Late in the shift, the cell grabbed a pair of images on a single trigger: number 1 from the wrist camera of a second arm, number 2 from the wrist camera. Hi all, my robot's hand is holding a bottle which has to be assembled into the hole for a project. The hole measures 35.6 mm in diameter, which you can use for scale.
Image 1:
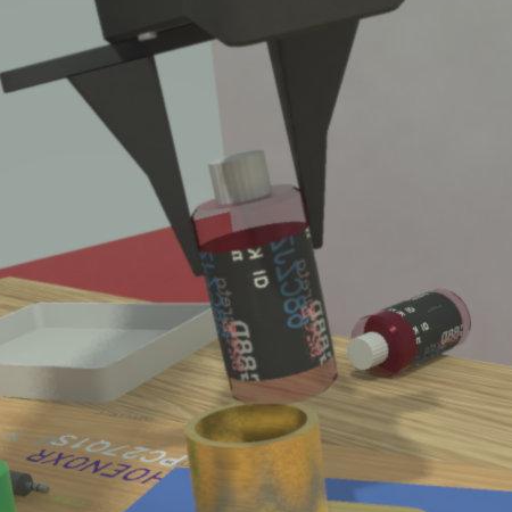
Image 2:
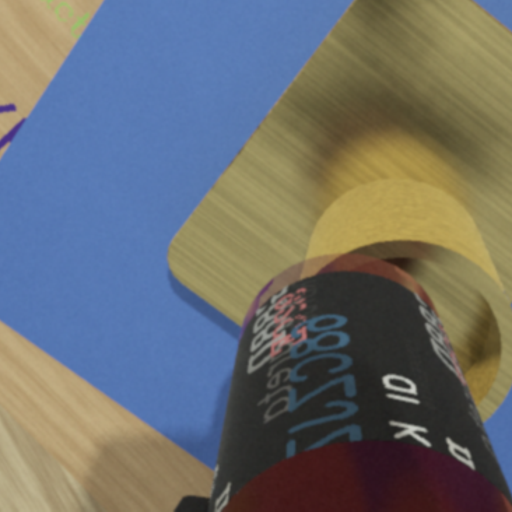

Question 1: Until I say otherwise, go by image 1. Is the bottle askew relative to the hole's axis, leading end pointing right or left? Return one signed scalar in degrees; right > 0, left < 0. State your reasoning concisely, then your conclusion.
Leading end at (285, 389)
50 mm back along its center line: (251, 232)
If it were straight, that would be at (268, 229)
The difference has a component of 16.7 px left
At about 3.41 px/mm, that's 16.7 / 3.41 = 4.9 mm
Its rear end leans asin(4.9 / 50) = 6° that way, so its leading end points right
Answer: 6
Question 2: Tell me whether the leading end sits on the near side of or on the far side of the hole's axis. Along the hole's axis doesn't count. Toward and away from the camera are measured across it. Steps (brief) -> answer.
Image 1: leading end at (285, 389), hole at (250, 422)
Image 2: leading end at (341, 342), hole at (401, 349)
Let g be the gap along the axis, d the offset away from image 1's camera, and s the offset to the right in image 1
s ≈ 11.8 mm
In image 1 it looks 9.1 mm out along the axis: 0.94 g + 0.34 d - 0.01 s = 9.1
In image 2 it looks -1.5 mm out along the axis: 0.47 g + 0.83 d - 0.3 s = -1.5
Solving: g = 11.2 mm, d = -3.9 mm
Answer: Near side
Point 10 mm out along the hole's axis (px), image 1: (247, 392)
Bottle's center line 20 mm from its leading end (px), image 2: (348, 414)
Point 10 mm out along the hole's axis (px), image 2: (403, 378)
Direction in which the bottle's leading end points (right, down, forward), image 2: [-0.02, -0.26, 0.96]
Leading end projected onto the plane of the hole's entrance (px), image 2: (344, 313)
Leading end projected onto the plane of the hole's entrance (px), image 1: (289, 423)
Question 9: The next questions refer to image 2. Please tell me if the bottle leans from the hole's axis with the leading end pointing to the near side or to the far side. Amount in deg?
1° to the near side
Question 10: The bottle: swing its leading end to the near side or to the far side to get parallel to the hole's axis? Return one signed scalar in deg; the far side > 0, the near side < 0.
1
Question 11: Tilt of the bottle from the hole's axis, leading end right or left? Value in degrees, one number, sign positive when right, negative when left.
-6
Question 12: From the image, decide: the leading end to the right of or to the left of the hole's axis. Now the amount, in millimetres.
10.4 mm left
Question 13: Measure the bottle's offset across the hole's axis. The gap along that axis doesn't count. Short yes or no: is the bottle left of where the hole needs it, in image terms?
Yes
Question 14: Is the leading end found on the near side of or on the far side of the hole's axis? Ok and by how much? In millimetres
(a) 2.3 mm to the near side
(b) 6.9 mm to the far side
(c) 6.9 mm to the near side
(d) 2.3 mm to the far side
c
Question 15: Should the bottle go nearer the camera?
No
